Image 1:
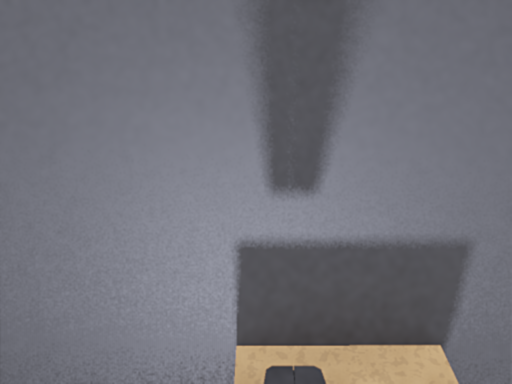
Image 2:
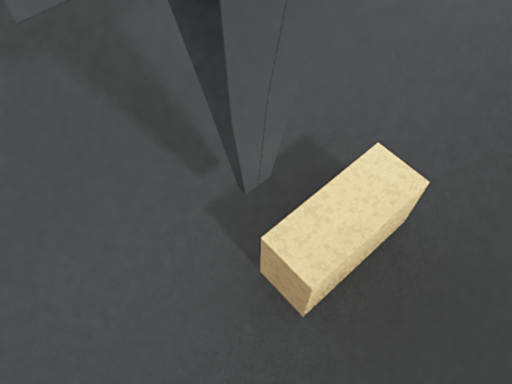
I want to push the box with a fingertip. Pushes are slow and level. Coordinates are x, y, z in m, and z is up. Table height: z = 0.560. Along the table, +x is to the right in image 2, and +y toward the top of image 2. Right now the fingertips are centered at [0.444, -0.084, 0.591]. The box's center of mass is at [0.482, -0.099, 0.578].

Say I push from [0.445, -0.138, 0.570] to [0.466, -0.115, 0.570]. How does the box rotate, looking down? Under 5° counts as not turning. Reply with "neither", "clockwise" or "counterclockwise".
neither
